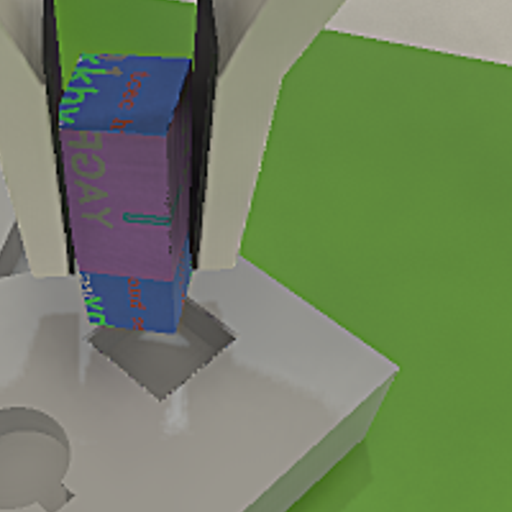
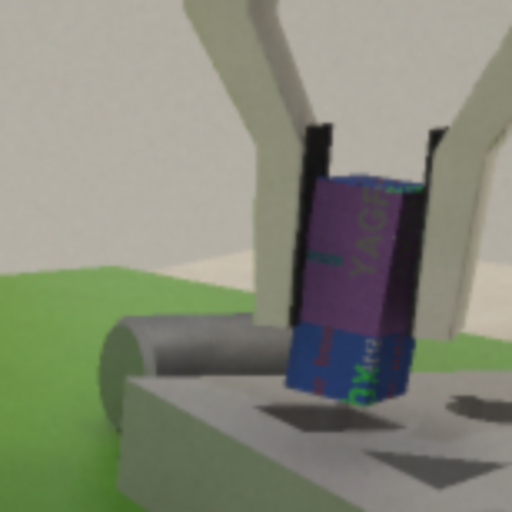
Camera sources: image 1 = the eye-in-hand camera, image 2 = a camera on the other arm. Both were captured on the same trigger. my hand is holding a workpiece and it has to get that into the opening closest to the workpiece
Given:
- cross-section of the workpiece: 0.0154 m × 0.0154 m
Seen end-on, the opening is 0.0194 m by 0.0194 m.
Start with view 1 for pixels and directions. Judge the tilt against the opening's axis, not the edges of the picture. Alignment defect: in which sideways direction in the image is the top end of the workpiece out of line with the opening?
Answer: Left
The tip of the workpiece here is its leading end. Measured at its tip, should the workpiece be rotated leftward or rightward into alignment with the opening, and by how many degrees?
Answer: Leftward, 3°
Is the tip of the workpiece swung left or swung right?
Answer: It's swung right.
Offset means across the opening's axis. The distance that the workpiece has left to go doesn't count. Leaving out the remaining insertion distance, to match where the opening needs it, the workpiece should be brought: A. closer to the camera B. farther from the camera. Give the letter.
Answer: A
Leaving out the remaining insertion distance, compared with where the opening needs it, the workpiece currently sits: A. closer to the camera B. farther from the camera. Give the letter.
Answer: B
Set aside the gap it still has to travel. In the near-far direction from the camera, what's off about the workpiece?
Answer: It's too far from the camera.
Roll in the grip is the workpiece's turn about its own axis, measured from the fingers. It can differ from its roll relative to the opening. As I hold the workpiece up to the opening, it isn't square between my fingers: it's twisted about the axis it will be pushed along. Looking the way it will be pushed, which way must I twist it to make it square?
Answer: Counterclockwise
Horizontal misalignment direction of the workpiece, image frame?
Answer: left
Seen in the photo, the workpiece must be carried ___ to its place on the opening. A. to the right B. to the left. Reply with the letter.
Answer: A
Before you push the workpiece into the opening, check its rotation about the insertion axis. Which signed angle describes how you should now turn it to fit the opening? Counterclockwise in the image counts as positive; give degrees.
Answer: -32°
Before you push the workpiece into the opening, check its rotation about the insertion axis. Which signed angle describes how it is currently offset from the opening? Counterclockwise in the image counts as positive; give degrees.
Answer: +32°
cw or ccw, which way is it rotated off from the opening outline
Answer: ccw
